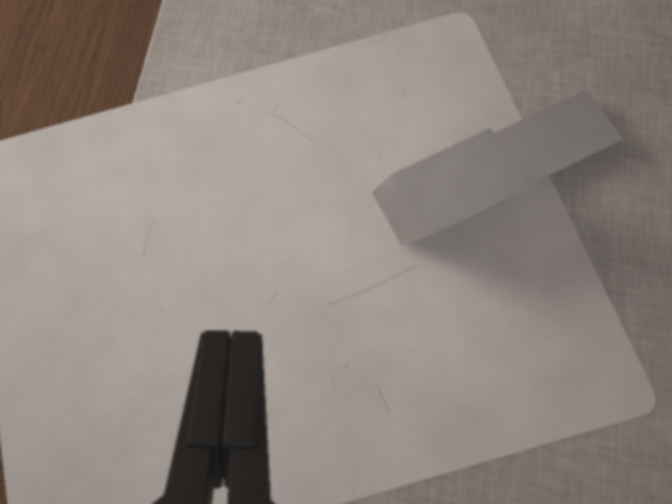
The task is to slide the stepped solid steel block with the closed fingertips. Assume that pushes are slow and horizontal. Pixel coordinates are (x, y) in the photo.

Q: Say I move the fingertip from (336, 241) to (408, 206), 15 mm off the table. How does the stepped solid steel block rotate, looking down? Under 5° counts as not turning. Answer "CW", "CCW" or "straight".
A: straight
